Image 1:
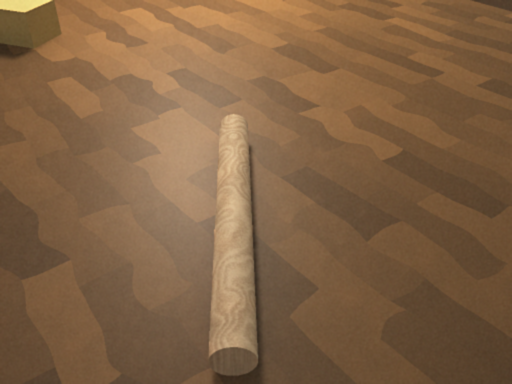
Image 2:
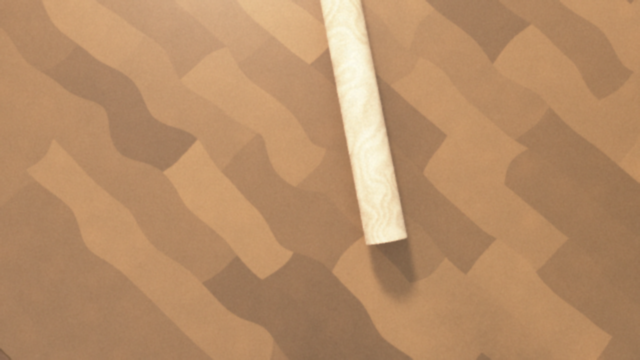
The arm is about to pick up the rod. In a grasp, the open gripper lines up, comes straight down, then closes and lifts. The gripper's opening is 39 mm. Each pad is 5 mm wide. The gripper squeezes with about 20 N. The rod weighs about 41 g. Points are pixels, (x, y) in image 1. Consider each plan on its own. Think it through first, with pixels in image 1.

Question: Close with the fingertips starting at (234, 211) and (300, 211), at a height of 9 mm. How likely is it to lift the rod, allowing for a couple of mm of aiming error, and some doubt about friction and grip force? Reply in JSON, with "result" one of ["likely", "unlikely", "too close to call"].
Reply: Way in: a finger hits the rod at (233, 197).
Answer: {"result": "unlikely"}

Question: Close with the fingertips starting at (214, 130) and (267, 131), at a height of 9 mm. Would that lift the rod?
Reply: Way in: clear.
The fingers overlap it by 12 mm from their tips.
Width at the pads: 20 mm
Once gripped, the pads press on it head-on.
Weight: about 41 g
Center of mass: (233, 211), 97 mm horizontally from the middle of where it's gripped
The pads can hold that.
Answer: Yes

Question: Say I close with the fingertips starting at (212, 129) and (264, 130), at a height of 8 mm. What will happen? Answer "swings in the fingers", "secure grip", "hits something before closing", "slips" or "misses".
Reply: Way in: clear.
The fingers overlap it by 13 mm from their tips.
Width at the pads: 20 mm
Once gripped, the pads press on it head-on.
Weight: about 41 g
Center of mass: (233, 211), 98 mm horizontally from the middle of where it's gripped
The pads can hold that.
Answer: secure grip
